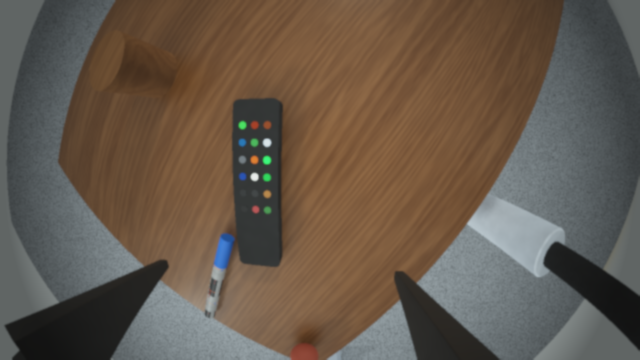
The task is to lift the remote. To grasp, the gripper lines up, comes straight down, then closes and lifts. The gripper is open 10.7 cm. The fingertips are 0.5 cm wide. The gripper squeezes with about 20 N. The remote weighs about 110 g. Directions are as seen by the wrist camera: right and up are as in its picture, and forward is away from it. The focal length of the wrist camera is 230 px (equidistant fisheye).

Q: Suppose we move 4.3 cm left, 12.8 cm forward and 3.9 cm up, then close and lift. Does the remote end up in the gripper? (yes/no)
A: yes
